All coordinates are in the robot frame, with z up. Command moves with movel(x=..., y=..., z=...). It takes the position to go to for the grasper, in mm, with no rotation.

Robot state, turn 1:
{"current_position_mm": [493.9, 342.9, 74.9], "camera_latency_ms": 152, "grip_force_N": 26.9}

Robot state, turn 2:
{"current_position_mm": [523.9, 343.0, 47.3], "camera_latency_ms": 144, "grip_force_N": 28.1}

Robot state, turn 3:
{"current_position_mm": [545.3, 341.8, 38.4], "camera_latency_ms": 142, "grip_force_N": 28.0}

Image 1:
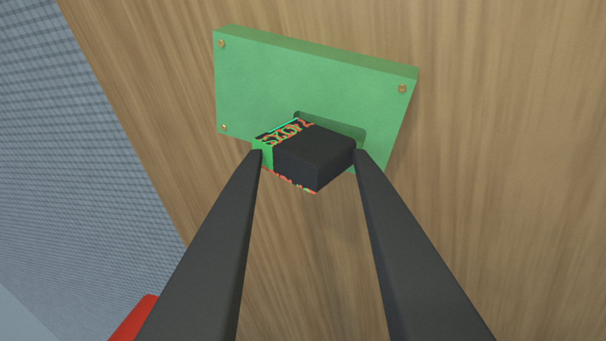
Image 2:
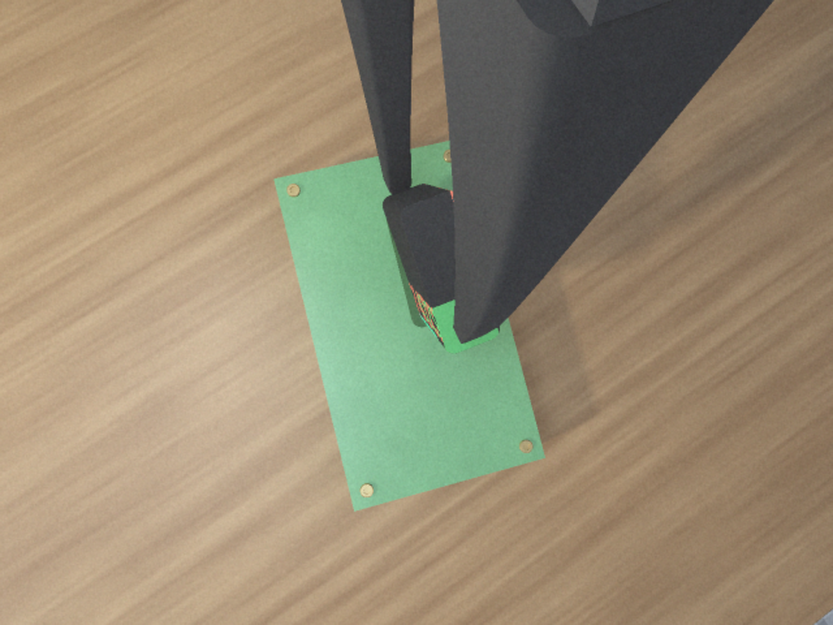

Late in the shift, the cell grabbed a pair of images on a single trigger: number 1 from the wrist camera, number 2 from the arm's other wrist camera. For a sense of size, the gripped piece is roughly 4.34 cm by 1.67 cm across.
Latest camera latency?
142 ms

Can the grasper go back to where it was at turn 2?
movel(x=523.9, y=343.0, z=47.3)
